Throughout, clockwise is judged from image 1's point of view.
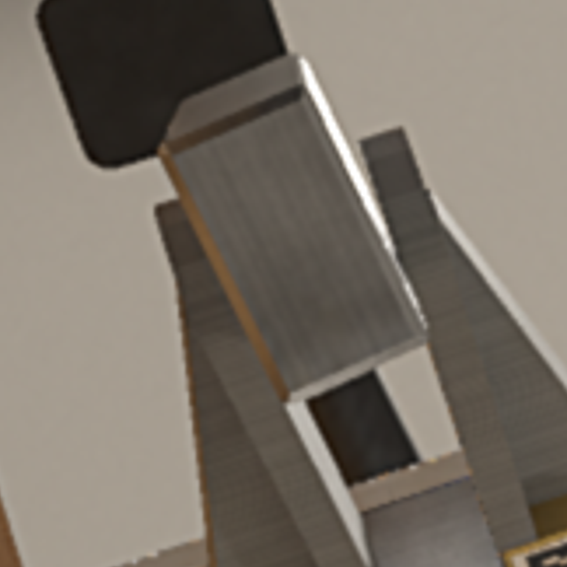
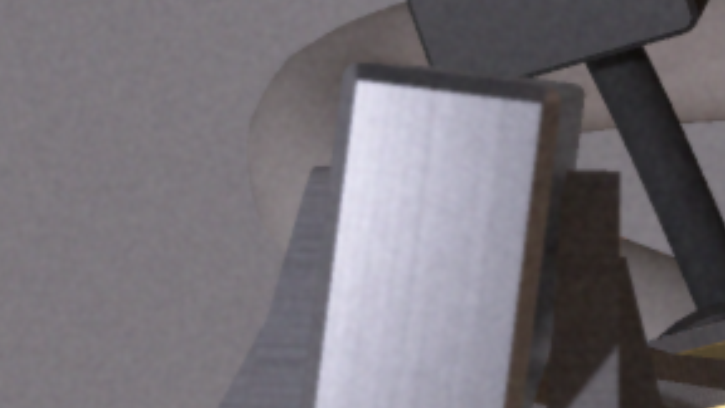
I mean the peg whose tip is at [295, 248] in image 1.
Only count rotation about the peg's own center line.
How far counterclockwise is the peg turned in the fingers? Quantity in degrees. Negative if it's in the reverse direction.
6
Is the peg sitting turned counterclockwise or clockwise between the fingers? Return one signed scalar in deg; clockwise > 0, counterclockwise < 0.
-6
